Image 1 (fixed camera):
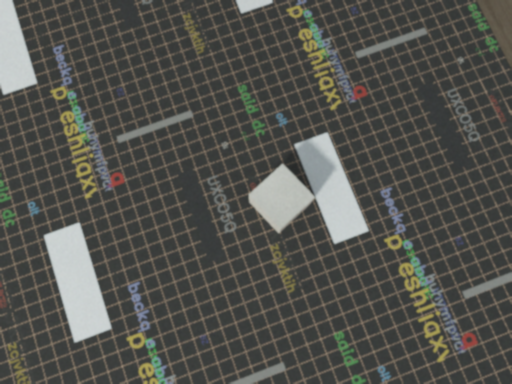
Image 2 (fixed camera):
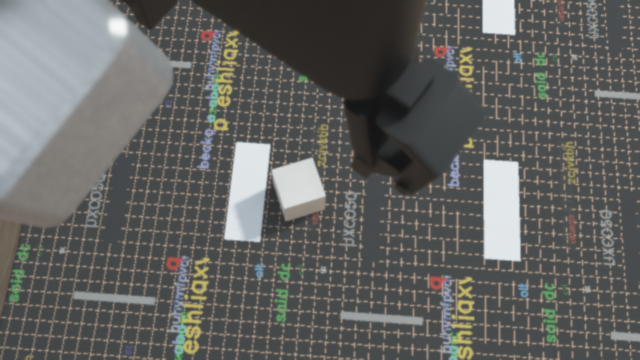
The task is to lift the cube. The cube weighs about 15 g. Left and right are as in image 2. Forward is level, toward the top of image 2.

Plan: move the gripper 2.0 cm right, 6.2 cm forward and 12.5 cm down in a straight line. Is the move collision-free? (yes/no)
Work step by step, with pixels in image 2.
Path of the gripper's tip: (266, 74) to (319, 84)
Height above the table: 20.0 cm to 7.5 cm
Nothing is in the way.
Answer: yes
